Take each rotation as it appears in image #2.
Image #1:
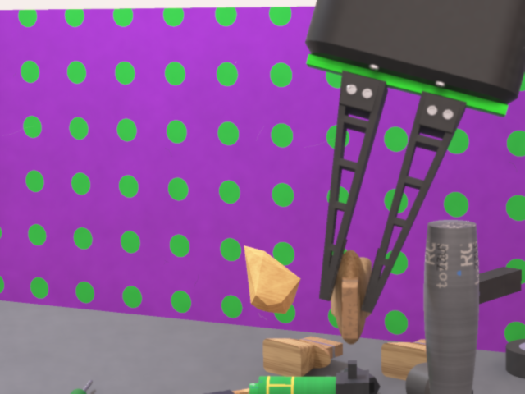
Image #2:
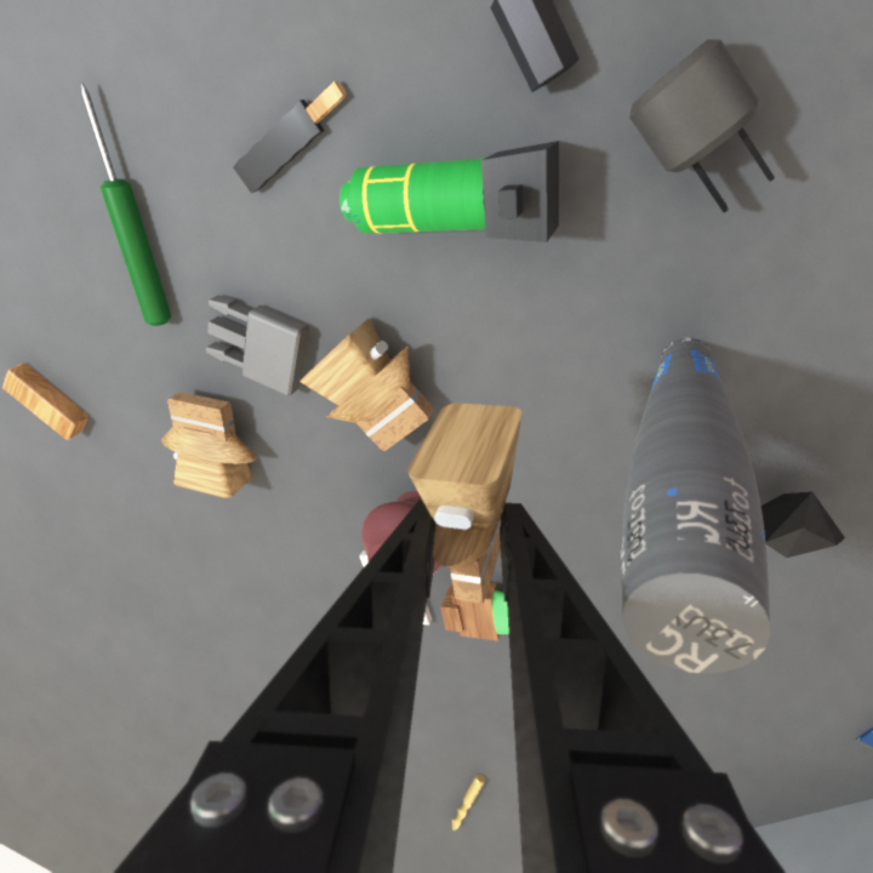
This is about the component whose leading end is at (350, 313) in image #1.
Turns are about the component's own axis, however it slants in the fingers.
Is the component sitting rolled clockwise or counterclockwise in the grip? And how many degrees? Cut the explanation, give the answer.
14 deg clockwise
